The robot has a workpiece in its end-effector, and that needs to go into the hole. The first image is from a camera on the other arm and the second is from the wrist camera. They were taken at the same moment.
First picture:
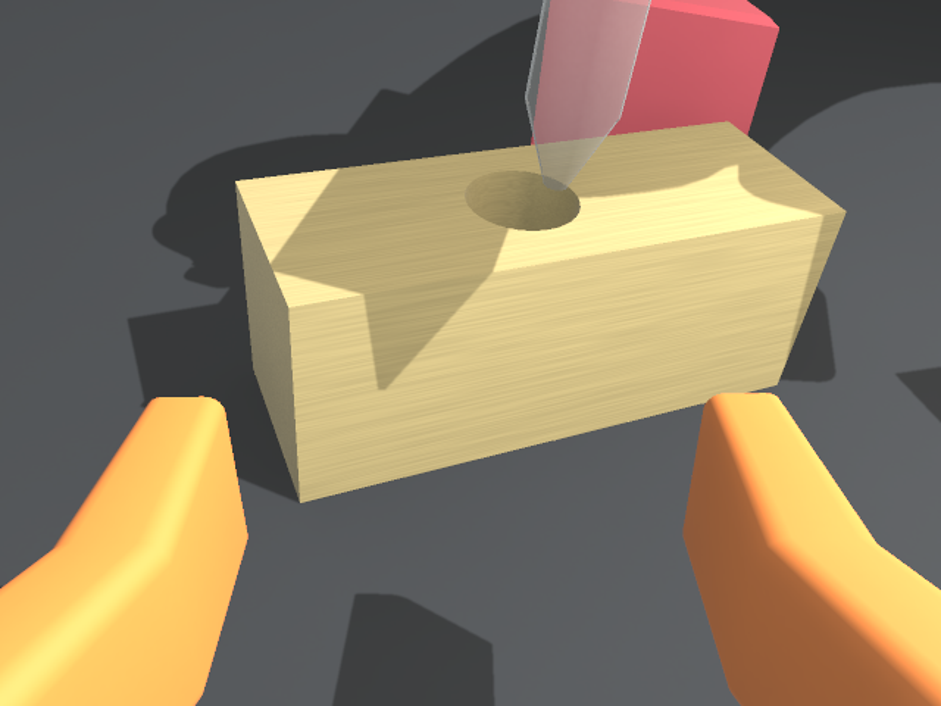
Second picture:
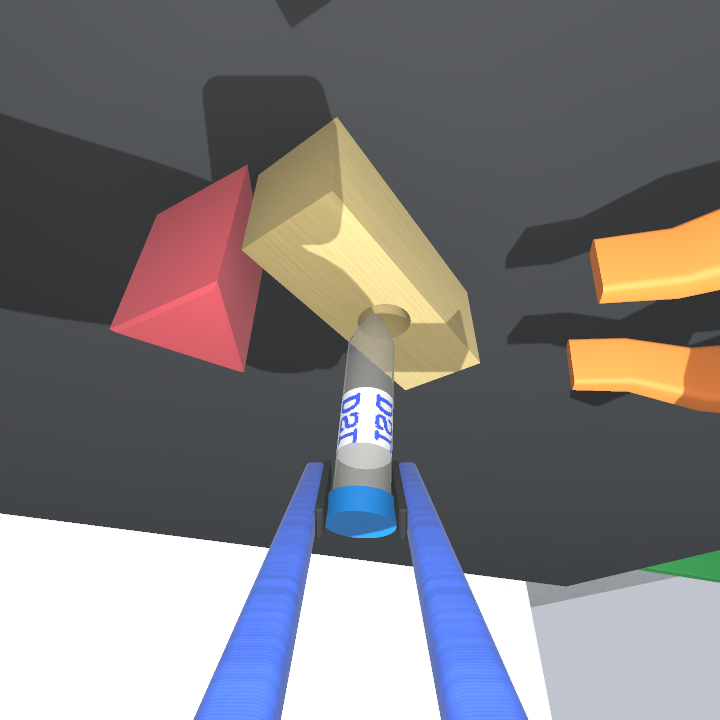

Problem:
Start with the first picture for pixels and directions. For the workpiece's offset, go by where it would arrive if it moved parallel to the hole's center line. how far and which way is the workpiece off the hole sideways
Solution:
4.6 mm right
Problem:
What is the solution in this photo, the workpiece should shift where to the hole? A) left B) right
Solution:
A
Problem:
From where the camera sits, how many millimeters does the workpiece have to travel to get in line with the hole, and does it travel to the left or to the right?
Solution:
4.6 mm, to the left
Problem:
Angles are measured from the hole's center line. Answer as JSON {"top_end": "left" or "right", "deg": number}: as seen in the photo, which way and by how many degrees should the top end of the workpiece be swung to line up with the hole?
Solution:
{"top_end": "left", "deg": 3}
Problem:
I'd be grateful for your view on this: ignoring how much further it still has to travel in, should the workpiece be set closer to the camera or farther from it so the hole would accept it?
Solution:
closer
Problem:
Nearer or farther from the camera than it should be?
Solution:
farther
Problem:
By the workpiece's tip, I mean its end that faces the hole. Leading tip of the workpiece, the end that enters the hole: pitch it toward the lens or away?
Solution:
Away
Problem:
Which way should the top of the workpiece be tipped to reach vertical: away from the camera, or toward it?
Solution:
toward
